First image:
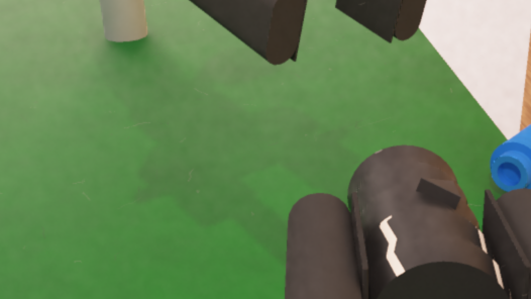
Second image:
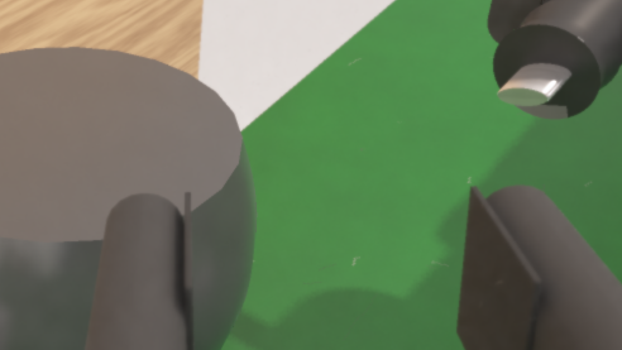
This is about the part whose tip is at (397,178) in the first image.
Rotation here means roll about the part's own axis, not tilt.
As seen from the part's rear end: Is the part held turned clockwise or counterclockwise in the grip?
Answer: Clockwise
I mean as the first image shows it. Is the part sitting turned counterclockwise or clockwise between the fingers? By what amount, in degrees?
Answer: Clockwise, 20°
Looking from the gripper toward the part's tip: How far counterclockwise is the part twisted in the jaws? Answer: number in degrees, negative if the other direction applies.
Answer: -20
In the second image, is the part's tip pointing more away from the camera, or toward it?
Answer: Toward
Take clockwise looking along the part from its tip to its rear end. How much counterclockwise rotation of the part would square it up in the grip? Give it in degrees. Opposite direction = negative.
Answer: -20
